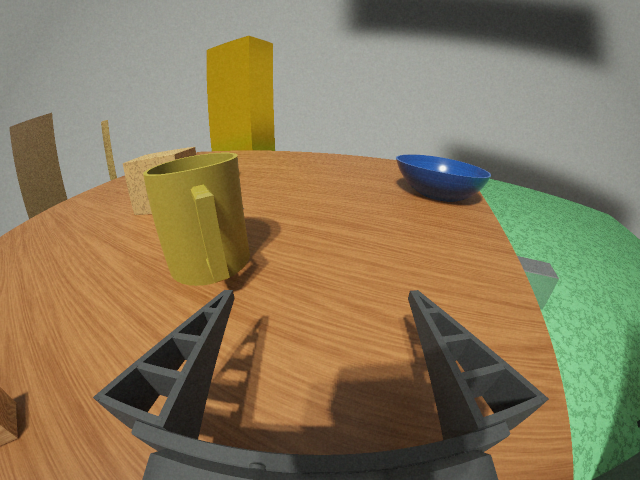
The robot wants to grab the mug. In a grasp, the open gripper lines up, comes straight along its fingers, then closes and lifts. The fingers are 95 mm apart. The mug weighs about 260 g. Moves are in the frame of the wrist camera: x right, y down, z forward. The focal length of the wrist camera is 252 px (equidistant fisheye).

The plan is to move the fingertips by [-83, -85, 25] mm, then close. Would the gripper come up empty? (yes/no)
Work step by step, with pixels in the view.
Open fingertips: [147, 166] and [265, 153]
Their height above the table: 105 mm
Way in: clear.
Between the pads: nothing. They close 4 mm to the side of it.
Answer: yes
